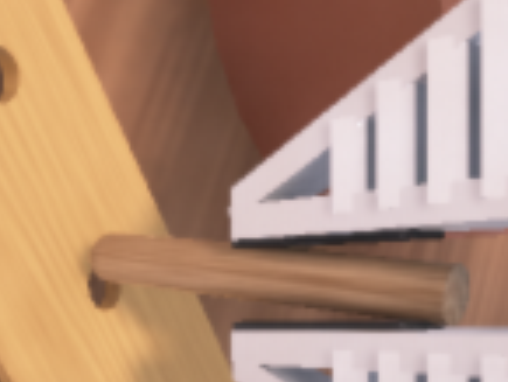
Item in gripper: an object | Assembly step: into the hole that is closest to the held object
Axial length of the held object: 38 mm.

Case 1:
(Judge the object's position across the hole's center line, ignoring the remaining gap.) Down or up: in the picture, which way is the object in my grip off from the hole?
up
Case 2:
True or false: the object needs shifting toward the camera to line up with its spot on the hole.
False
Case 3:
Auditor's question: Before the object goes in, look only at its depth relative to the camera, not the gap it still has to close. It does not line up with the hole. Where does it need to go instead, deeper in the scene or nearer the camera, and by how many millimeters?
Deeper in the scene, 2.8 mm
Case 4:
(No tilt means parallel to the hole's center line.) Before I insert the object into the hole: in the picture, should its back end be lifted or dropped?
Lifted
